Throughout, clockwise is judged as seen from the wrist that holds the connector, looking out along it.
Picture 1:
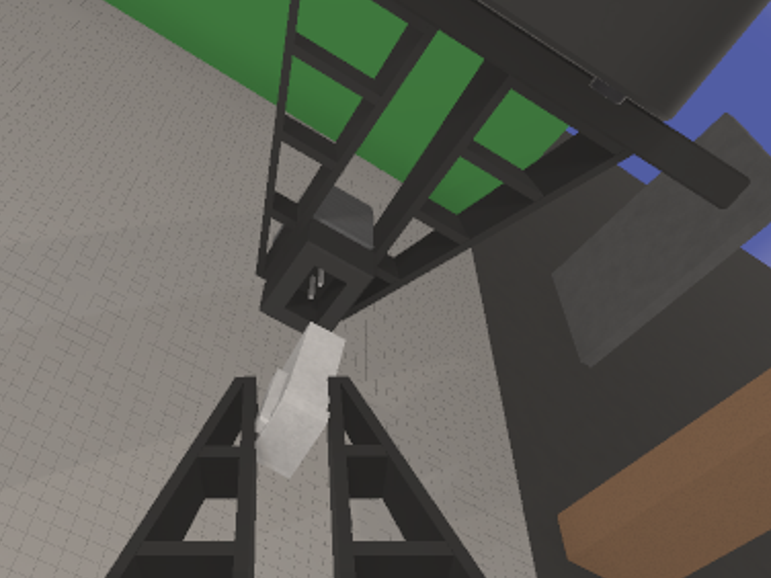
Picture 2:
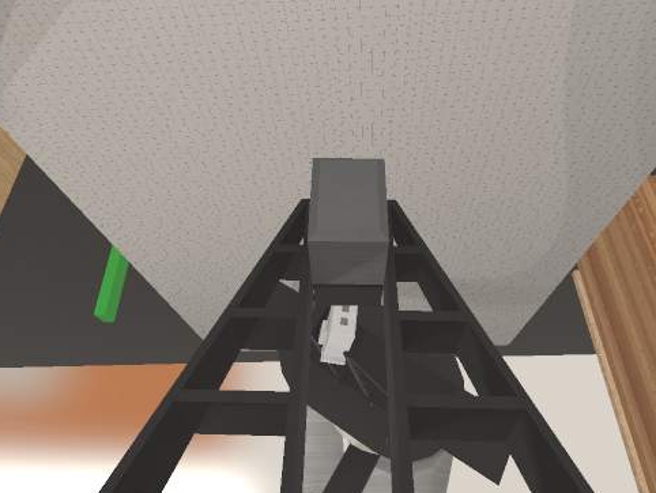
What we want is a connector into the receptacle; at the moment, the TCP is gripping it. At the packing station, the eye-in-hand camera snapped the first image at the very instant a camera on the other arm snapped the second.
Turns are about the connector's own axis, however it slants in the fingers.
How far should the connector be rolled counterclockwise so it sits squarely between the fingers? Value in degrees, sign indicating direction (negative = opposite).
25.8

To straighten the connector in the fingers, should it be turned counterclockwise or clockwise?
counterclockwise

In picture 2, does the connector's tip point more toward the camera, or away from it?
toward
